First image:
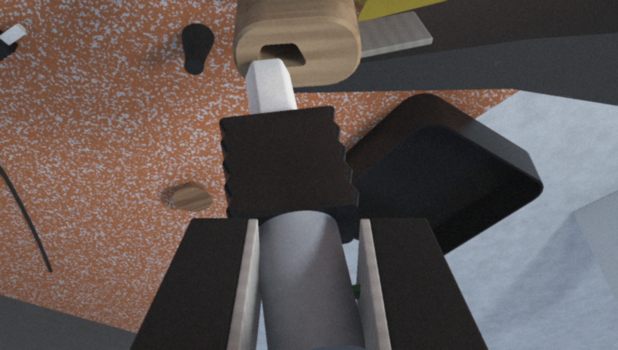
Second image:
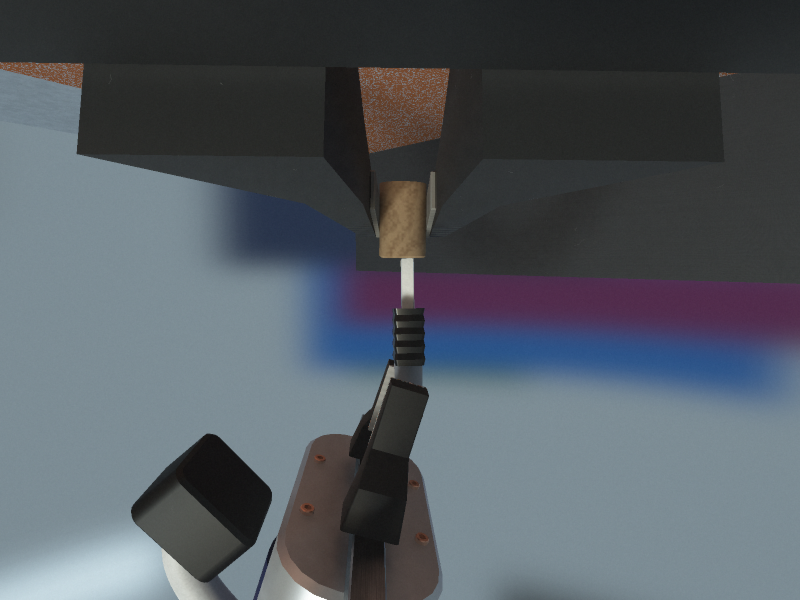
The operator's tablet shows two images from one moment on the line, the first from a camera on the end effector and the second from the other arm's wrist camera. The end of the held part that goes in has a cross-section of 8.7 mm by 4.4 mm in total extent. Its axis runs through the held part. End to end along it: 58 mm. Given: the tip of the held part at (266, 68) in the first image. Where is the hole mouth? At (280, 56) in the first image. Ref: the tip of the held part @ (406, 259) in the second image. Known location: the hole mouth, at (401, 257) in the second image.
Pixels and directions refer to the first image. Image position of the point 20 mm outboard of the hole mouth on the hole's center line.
(280, 129)
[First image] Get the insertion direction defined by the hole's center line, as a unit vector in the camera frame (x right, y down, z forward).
[-0.04, -0.76, 0.65]
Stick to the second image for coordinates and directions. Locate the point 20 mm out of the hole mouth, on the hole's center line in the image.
(400, 311)
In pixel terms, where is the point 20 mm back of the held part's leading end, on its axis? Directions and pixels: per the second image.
(407, 313)
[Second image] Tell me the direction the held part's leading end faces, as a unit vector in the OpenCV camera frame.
[-0.01, -1.00, 0.02]
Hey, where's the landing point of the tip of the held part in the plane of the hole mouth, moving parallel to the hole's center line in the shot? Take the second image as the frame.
(406, 257)
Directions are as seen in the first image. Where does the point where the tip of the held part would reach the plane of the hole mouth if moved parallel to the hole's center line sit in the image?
(266, 66)
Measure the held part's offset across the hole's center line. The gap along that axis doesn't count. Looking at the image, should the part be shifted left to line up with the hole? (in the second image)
Yes
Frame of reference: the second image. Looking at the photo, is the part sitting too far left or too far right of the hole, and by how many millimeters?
Too far right, 2.1 mm
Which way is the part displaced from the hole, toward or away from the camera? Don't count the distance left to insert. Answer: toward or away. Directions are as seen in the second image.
away
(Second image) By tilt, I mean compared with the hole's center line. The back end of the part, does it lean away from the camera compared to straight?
No
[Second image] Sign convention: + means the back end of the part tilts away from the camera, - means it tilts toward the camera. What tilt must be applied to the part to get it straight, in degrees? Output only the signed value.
+7
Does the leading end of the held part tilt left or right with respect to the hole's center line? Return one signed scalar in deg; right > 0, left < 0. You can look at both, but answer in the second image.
-1
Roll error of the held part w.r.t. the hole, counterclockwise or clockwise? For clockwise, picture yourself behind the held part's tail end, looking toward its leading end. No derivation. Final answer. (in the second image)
Clockwise
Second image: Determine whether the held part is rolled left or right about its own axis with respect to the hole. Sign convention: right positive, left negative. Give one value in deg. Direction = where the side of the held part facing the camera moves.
3
